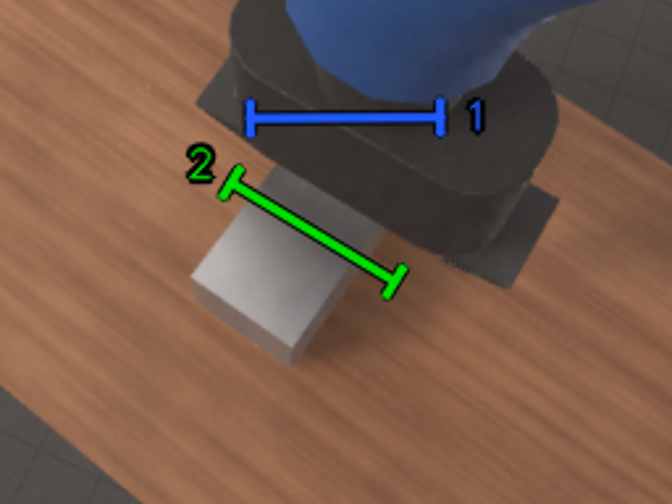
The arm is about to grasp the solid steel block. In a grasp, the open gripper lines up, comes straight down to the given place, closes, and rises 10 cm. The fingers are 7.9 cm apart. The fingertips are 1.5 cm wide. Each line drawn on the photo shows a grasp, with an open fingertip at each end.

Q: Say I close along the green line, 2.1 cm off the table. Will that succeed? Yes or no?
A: Yes
